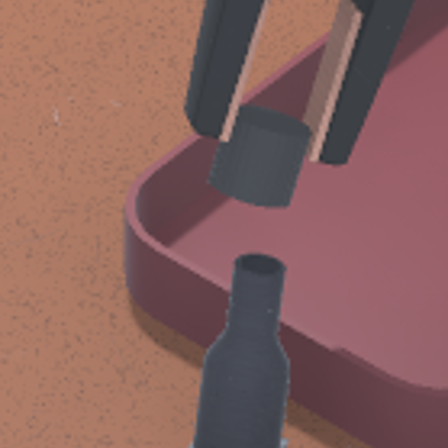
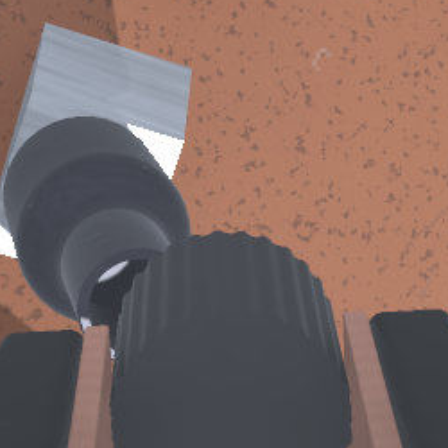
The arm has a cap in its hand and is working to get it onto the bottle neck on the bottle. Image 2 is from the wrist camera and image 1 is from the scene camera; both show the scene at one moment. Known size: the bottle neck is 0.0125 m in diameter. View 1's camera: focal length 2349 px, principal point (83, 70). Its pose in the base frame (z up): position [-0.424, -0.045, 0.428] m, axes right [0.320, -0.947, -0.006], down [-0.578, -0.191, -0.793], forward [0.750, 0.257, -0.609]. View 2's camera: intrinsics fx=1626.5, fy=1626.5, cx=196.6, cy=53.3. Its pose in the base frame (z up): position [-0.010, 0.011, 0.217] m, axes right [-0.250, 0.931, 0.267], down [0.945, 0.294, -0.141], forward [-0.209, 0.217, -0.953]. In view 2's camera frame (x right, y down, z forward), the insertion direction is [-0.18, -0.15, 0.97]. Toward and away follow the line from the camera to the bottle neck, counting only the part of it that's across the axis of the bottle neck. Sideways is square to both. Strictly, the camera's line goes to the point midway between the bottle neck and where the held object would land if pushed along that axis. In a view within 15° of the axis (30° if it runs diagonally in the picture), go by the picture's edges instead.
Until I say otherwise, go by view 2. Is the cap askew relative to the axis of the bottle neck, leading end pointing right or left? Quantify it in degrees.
right, 11°

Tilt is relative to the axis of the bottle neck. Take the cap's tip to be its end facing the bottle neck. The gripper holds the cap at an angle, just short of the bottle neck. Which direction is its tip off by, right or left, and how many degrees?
Right, 11 degrees

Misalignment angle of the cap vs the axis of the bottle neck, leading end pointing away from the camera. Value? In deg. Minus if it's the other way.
0

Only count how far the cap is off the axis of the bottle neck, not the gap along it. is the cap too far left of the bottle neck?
no

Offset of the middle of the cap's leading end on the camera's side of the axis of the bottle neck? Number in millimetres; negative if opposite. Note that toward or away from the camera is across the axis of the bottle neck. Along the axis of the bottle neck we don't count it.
0.7

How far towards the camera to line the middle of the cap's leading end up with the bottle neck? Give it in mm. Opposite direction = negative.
-0.7
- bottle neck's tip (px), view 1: (260, 264)
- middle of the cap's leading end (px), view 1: (249, 191)
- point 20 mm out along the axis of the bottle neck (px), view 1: (270, 187)
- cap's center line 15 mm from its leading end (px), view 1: (267, 131)
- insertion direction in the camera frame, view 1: [-0.09, 0.93, 0.36]
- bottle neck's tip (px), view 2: (137, 307)
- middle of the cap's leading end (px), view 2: (226, 332)
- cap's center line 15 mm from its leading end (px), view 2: (230, 407)
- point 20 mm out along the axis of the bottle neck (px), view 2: (169, 372)
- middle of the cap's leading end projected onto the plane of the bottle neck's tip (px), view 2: (187, 271)
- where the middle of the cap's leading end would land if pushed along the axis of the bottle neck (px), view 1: (239, 269)
